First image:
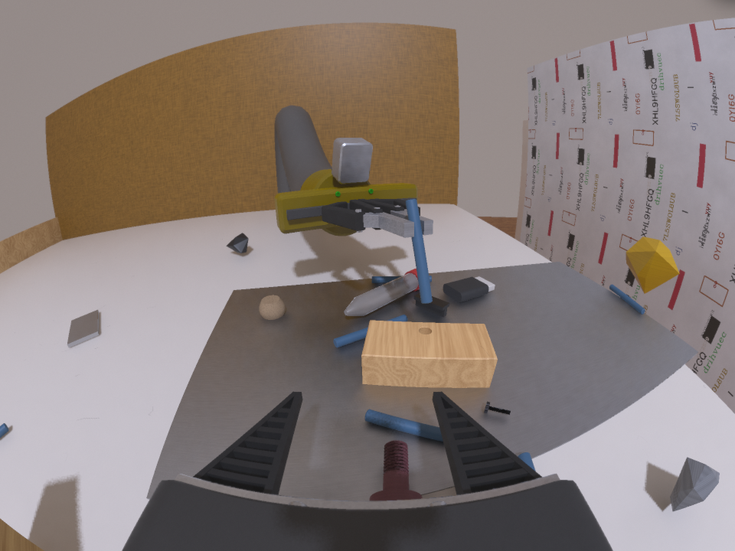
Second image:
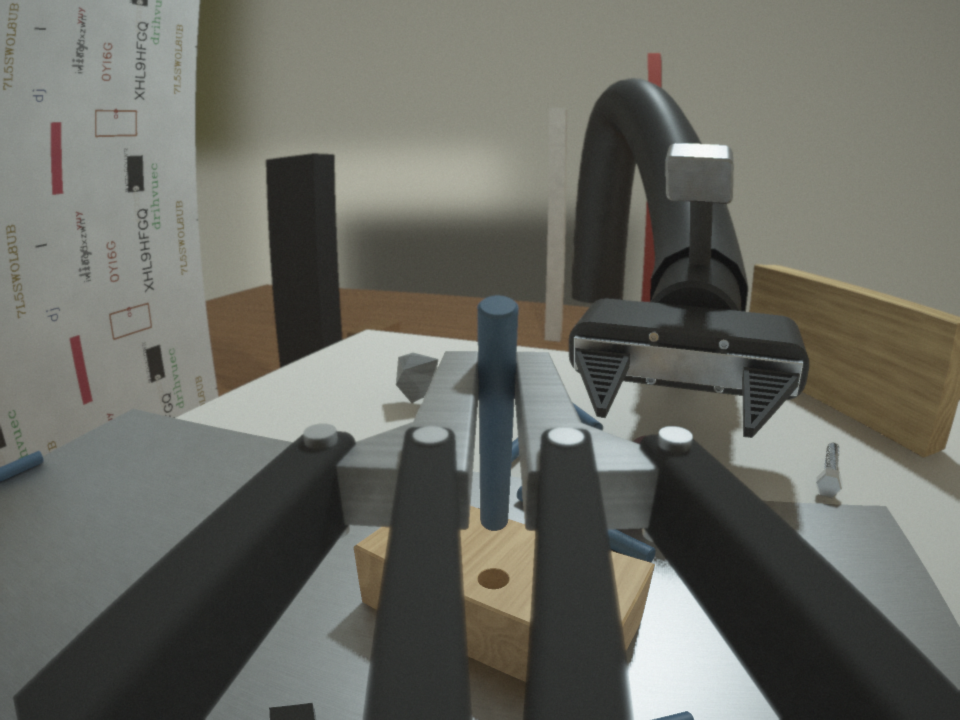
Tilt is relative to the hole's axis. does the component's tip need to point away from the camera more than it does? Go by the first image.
yes
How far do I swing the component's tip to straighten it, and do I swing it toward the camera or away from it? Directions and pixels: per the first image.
17°, away from the camera
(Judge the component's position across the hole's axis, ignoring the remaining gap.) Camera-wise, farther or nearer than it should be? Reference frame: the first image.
Farther
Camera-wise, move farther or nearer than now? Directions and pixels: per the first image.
Nearer
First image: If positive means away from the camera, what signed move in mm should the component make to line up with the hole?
-0.8 mm
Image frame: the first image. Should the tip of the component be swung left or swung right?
It should be swung left.
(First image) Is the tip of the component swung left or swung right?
It's swung right.
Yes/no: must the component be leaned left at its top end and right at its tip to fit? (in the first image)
no
